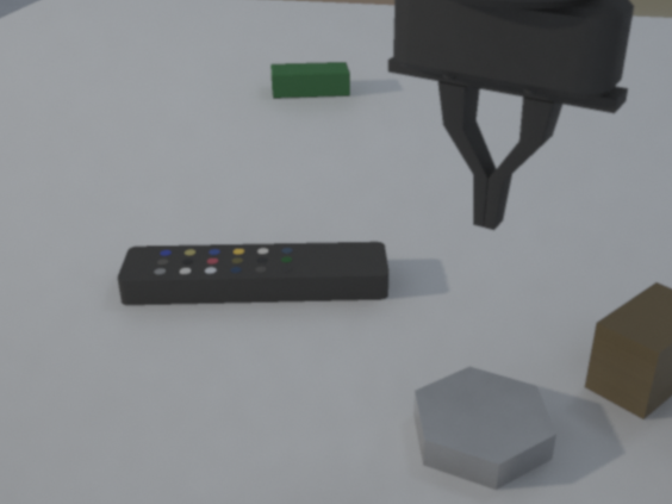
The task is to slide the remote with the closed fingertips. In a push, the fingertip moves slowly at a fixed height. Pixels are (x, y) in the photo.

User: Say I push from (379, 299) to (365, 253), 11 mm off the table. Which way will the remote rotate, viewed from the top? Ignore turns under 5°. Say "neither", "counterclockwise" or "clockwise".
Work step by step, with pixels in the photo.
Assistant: In the photo, it goes mostly up.
The center of mass is at (256, 272).
The push's line passes right of the center of mass.
Pushing up, right of the center of mass, turns it counterclockwise.
Answer: counterclockwise
